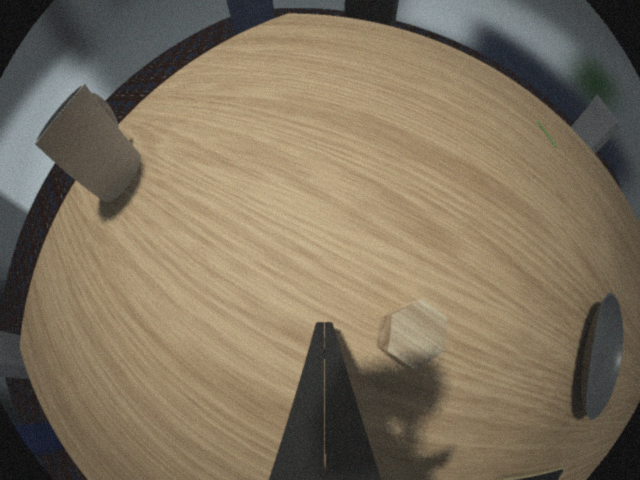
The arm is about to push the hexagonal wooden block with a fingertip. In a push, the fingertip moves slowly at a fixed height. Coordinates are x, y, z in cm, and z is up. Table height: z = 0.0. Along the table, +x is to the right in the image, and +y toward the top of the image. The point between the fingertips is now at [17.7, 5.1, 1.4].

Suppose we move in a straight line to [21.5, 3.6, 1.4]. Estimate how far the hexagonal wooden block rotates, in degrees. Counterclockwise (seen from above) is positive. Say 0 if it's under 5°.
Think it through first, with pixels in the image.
The push goes from [324, 326] to [394, 350].
In the image, it goes mostly right.
The center of mass is at [410, 333].
The push's line passes below the center of mass.
Pushing right, below the center of mass, turns it counterclockwise.
Answer: 26

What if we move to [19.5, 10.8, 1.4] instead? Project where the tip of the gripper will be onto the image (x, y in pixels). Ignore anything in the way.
[354, 223]

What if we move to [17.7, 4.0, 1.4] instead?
[324, 346]

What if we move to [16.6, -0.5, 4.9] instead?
[294, 457]
